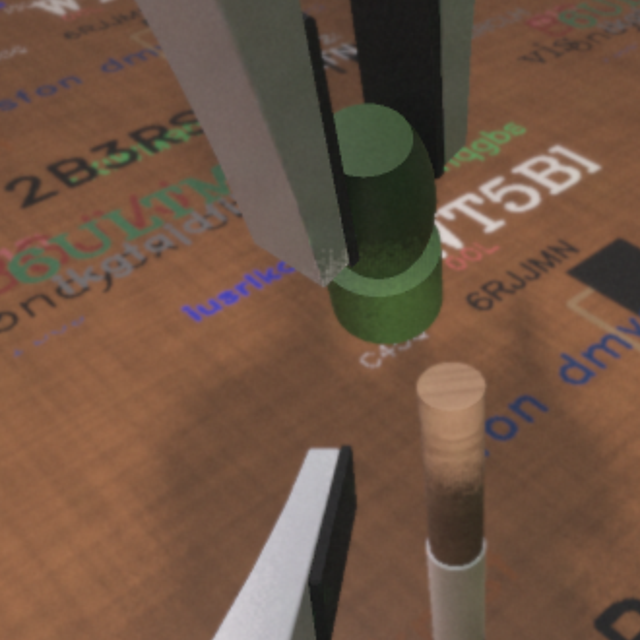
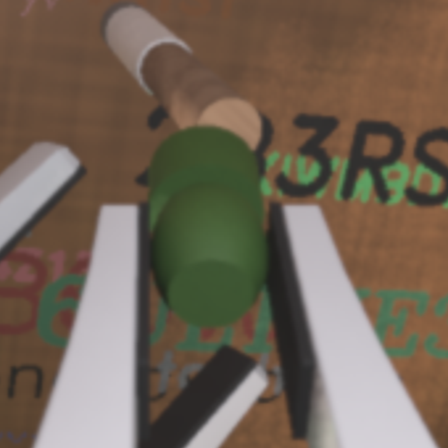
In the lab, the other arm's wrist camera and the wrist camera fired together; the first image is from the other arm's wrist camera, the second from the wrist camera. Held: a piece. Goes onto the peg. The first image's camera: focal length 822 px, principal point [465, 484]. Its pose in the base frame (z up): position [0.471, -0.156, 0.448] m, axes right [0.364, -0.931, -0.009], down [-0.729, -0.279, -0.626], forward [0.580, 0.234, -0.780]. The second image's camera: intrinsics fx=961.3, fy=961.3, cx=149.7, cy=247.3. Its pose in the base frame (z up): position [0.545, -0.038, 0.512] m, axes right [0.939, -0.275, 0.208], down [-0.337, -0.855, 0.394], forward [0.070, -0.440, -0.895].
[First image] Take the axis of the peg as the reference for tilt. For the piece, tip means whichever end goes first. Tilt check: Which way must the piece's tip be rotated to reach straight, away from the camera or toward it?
The tip must be rotated 17° toward the camera.

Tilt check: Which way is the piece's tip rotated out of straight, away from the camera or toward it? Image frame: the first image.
The tip is rotated 17° away from the camera.

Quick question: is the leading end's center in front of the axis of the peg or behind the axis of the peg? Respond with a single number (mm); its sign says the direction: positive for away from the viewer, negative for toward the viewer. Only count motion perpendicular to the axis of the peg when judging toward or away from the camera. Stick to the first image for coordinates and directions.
-8.3
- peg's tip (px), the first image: [451, 385]
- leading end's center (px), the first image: [387, 297]
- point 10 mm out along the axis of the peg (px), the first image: [450, 348]
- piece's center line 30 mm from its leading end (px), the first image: [369, 166]
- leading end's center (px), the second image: [203, 172]
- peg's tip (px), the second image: [228, 131]
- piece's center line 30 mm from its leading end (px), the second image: [209, 275]
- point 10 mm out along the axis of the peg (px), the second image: [243, 146]
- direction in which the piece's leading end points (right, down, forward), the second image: [0.01, -0.57, 0.82]
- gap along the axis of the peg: 29.7 mm
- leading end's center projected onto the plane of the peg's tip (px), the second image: [165, 124]
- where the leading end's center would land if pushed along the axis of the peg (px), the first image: [400, 418]

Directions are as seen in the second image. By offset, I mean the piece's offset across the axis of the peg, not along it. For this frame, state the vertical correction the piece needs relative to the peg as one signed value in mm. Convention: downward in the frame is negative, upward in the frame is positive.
-2.3 mm

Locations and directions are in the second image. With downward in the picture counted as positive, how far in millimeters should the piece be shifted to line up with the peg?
+2.3 mm
